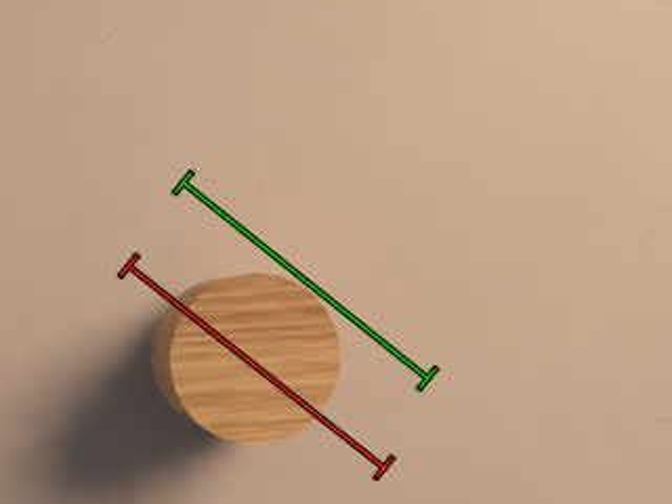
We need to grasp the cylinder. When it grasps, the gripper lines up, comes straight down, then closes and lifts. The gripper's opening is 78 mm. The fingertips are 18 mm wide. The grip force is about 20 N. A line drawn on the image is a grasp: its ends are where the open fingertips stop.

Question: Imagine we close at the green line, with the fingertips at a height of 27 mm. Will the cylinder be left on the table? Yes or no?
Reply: Yes
